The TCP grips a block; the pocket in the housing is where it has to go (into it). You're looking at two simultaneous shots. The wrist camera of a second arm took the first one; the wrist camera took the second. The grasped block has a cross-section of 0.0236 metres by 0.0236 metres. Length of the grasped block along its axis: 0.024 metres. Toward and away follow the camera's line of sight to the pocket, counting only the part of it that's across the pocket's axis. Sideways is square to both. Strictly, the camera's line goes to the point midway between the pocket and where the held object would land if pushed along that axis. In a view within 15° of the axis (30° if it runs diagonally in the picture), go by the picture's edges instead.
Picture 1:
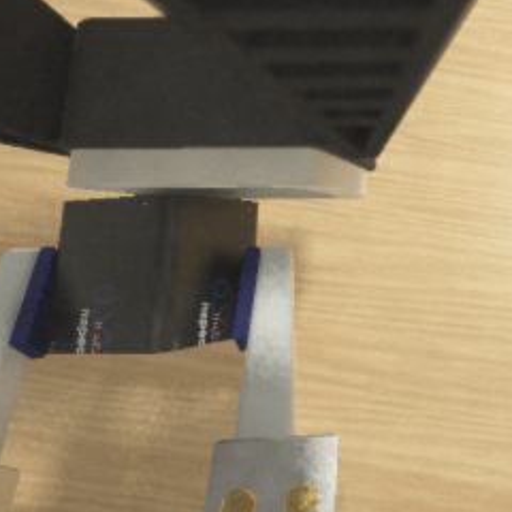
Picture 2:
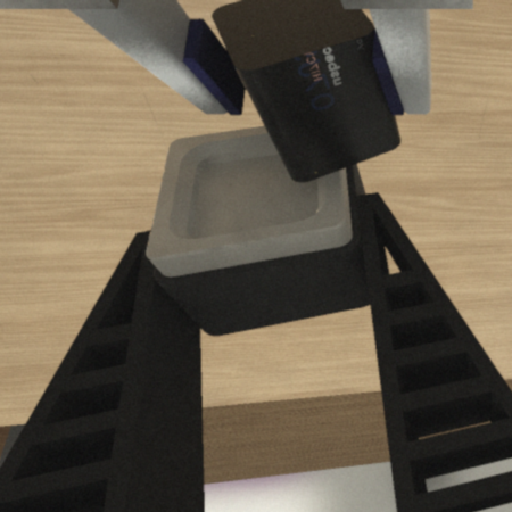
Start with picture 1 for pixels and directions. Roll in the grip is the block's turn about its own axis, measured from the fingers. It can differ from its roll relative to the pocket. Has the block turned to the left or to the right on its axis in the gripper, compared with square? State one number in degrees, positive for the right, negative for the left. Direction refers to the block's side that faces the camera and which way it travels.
-29

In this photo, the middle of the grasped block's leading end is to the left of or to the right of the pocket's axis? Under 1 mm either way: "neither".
left

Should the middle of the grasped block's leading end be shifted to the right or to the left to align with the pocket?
right

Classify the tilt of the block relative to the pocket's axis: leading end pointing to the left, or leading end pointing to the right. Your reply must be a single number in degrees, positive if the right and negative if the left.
-1

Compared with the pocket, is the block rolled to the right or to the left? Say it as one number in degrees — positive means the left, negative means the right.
15

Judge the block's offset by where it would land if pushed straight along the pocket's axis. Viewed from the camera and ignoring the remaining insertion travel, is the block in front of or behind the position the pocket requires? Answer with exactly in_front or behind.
behind

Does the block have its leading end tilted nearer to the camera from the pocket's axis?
no
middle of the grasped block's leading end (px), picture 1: (167, 201)
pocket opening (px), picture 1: (237, 193)
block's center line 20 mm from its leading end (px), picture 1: (156, 321)
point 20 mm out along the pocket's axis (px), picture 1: (226, 323)
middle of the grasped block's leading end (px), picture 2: (333, 133)
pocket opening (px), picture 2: (251, 178)
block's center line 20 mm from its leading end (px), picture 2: (298, 40)
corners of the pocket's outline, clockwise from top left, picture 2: (192, 150), (312, 132), (316, 210), (178, 234)
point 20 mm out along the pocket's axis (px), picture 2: (200, 84)
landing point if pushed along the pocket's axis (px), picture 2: (334, 136)
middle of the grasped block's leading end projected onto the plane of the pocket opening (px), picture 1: (167, 197)

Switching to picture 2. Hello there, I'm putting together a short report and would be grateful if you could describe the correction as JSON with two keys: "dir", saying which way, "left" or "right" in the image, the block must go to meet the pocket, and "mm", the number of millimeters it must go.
{"dir": "left", "mm": 18.5}

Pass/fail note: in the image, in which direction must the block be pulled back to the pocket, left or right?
Left

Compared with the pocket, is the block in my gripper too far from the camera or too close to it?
It's too far from the camera.

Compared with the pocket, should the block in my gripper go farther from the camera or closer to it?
It should go closer to the camera.
